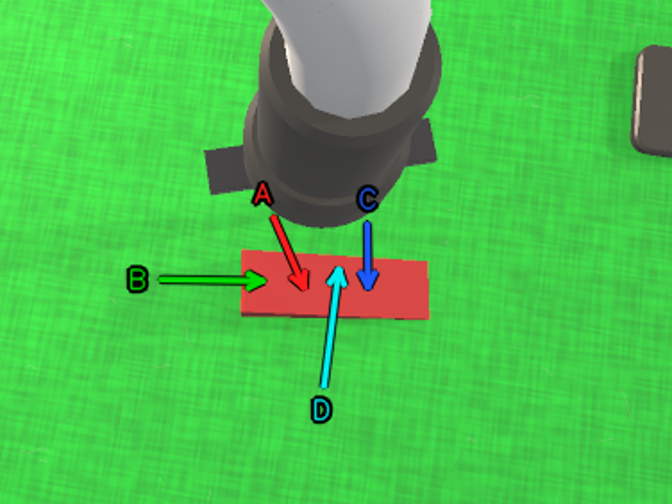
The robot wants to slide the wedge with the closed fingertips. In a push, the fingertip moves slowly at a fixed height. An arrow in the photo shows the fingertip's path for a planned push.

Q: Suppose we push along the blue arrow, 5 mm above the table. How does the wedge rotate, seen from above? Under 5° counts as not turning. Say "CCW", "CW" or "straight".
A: CW
